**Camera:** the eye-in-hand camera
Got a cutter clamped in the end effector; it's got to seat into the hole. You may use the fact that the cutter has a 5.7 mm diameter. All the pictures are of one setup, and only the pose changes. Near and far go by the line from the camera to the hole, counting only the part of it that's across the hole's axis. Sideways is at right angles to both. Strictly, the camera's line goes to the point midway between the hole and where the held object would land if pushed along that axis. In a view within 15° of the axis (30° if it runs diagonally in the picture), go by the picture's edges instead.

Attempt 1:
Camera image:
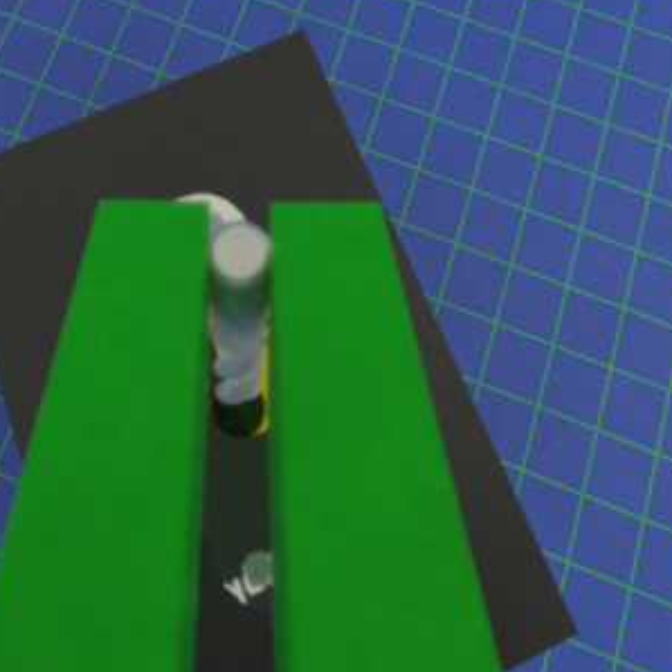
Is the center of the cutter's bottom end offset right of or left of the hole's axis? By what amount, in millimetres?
0 mm
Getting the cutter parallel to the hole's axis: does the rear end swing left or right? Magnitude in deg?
0°
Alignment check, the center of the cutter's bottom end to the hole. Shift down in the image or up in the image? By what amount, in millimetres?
Down, 2 mm
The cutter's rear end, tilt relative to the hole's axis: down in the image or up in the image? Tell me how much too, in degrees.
Up, 10°
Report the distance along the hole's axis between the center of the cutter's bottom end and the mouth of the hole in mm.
Can't tell exactly from nearly end-on: about 0 to 13 mm. A side view would settle it.

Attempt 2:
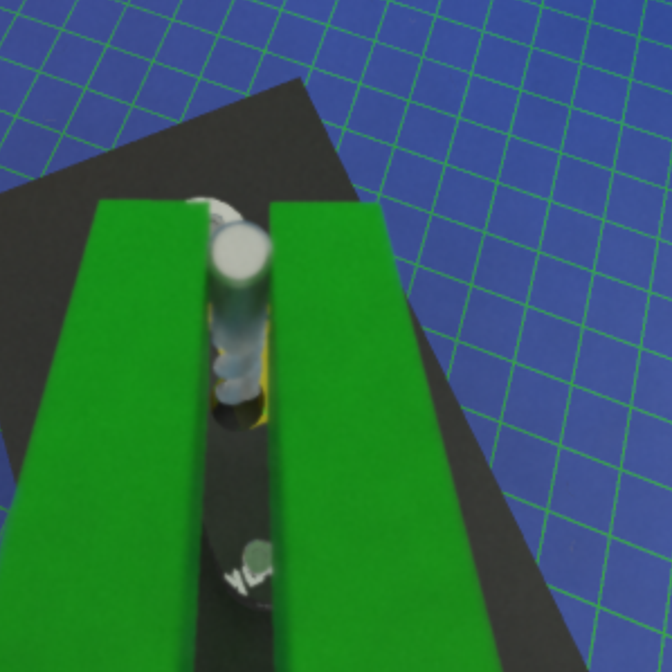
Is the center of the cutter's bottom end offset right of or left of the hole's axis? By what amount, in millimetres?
0 mm
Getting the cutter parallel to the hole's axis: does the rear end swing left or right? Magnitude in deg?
0°
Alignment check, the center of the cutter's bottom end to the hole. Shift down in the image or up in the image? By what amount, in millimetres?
0 mm
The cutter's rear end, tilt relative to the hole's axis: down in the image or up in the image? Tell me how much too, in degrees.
0°
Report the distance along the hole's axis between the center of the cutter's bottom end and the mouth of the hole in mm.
Can't tell exactly from nearly end-on: about 0 to 15 mm. A side view would settle it.

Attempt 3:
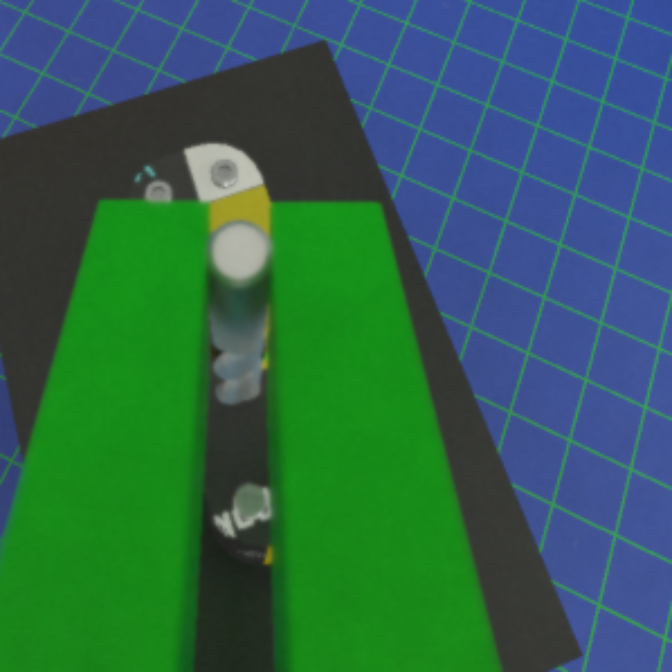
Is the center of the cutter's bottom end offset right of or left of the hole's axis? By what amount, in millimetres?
0 mm
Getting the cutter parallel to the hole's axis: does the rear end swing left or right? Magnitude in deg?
0°
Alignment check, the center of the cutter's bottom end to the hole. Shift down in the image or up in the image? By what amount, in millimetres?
Up, 6 mm
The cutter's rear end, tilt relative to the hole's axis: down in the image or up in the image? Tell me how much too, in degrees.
0°
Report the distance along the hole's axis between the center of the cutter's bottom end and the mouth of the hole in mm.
Can't tell exactly from nearly end-on: about 0 to 8 mm. A side view would settle it.

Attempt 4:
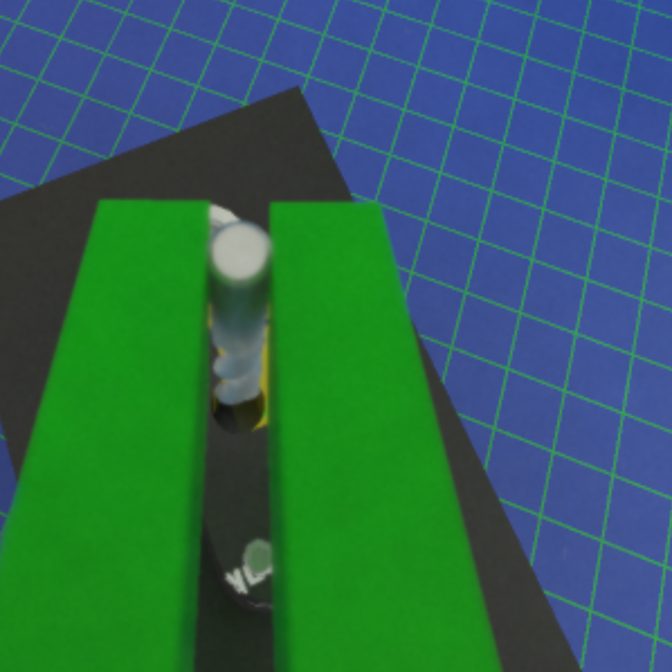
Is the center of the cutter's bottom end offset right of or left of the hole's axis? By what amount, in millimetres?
0 mm
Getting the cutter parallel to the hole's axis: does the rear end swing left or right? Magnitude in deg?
0°
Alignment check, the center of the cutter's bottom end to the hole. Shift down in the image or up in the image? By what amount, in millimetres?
0 mm
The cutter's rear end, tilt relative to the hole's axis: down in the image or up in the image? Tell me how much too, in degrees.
0°
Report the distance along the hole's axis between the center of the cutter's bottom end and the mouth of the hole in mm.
Can't tell exactly from nearly end-on: about 0 to 18 mm. A side view would settle it.

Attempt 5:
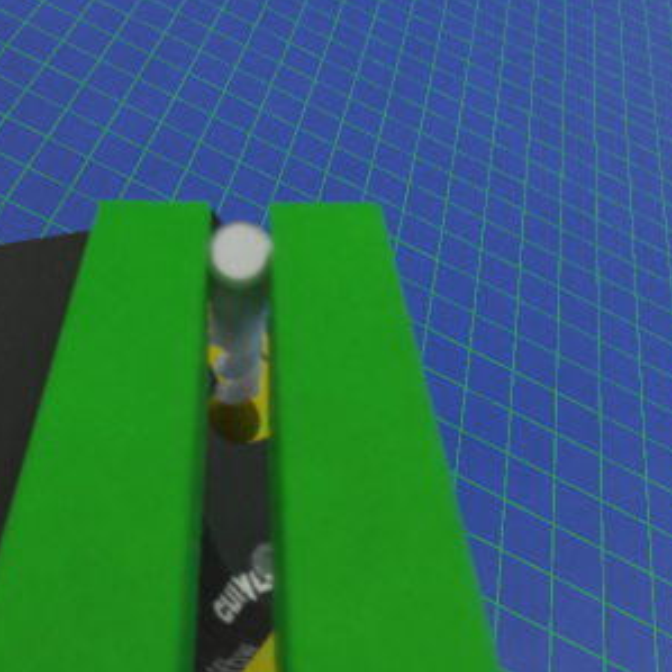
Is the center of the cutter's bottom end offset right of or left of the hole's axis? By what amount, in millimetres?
Left, 1 mm
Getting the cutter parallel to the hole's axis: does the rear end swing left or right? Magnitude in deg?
Right, 6°
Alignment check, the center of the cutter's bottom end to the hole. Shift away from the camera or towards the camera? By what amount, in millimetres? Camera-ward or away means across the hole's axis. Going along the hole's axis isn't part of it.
Towards, 1 mm
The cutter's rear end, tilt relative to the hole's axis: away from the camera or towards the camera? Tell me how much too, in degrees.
Towards, 30°
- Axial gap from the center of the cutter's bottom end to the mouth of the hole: 3 mm

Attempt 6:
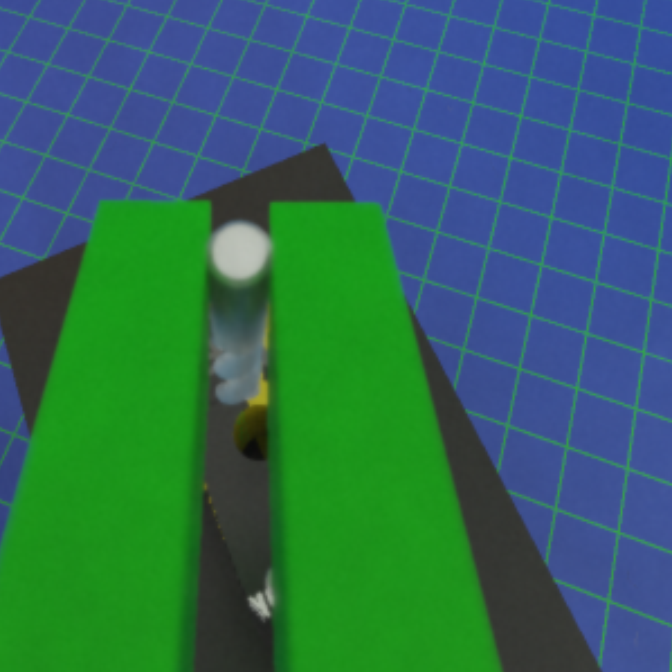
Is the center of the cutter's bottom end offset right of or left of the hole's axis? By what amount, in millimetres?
Left, 2 mm
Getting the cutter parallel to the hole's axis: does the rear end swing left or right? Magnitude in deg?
Left, 3°
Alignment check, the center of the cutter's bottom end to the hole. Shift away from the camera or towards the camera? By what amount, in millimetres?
0 mm
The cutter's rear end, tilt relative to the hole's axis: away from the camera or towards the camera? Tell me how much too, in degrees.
Towards, 8°
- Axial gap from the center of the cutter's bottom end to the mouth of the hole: 18 mm

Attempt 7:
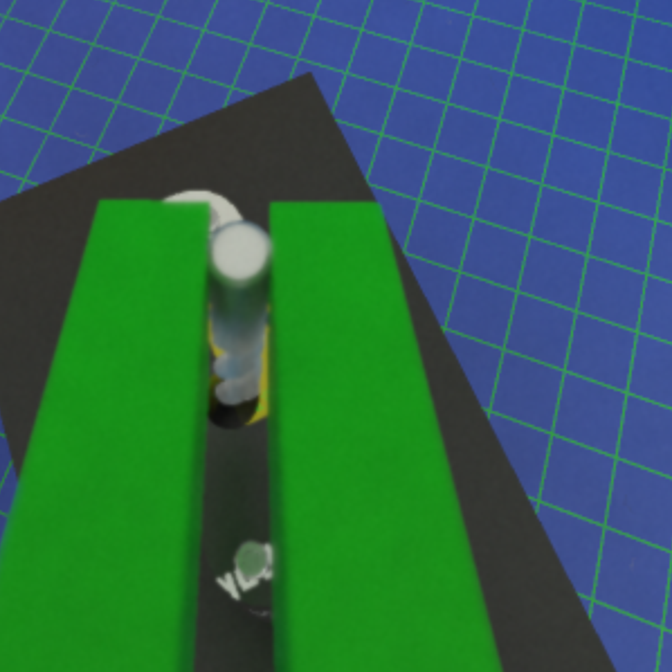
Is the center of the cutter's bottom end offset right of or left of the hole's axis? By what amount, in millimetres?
Right, 1 mm
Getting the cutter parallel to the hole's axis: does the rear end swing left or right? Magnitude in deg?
Left, 5°
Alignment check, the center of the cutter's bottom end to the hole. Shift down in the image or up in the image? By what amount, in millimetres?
Down, 1 mm
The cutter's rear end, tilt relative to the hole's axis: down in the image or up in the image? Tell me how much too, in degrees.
Down, 2°
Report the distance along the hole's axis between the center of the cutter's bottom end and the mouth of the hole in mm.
Can't tell exactly from nearly end-on: about 0 to 8 mm. A side view would settle it.

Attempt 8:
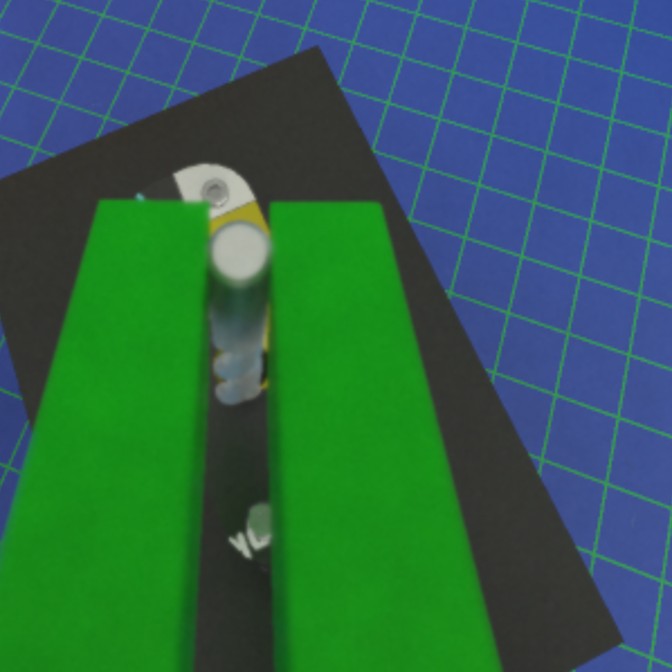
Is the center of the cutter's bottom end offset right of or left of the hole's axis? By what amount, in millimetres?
0 mm
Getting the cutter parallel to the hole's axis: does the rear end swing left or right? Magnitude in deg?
Left, 5°
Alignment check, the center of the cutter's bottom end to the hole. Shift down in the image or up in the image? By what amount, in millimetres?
Up, 4 mm
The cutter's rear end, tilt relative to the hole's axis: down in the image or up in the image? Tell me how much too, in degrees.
0°
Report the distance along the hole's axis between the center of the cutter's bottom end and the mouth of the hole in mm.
Can't tell exactly from nearly end-on: about 0 to 10 mm. A side view would settle it.
